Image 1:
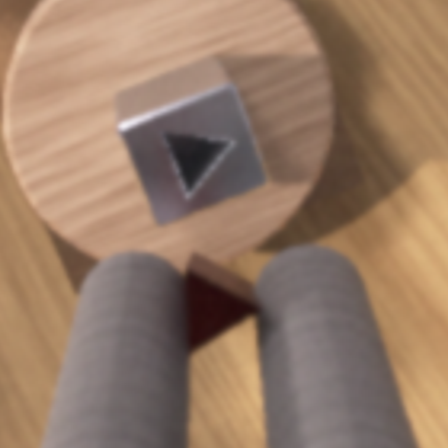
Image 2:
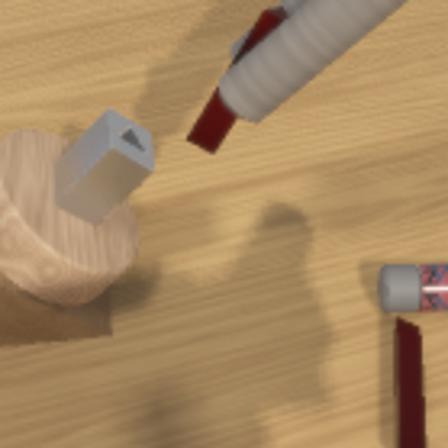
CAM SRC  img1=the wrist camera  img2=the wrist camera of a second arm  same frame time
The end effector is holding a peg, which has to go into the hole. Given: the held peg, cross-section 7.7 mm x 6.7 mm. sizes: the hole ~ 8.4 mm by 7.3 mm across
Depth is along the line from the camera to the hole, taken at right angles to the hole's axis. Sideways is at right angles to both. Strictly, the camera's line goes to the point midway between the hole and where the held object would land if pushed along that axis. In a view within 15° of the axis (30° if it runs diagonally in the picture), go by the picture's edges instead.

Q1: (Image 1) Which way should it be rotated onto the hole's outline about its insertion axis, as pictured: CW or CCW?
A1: CCW

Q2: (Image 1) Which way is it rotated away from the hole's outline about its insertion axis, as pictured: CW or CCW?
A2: CW

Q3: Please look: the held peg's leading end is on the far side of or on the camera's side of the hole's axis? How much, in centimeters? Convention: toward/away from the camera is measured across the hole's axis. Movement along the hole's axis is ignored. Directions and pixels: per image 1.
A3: 1.23 cm to the far side

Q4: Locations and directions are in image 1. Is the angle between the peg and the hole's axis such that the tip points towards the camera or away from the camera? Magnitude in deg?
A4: 16° away

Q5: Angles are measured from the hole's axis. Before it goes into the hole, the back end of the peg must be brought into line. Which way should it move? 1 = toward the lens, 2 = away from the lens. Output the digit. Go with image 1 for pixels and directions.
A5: 2
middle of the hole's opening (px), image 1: (194, 157)
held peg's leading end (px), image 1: (214, 284)
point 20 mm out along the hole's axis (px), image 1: (209, 199)
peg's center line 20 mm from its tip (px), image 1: (213, 296)
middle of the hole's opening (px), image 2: (132, 138)
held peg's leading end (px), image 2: (201, 142)
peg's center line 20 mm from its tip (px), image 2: (241, 78)
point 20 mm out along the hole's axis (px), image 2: (188, 83)
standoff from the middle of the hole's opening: 1.05 cm
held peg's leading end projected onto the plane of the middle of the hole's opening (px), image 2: (172, 169)
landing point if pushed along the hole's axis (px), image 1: (206, 257)

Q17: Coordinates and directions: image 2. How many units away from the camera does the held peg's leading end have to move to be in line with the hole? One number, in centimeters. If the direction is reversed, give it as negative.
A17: -0.37

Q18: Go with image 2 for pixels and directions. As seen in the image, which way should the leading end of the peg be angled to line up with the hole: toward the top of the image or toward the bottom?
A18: top

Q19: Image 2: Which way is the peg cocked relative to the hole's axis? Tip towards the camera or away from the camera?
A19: away

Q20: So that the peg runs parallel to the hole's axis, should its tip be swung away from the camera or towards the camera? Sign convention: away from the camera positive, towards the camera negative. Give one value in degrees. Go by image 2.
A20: -8
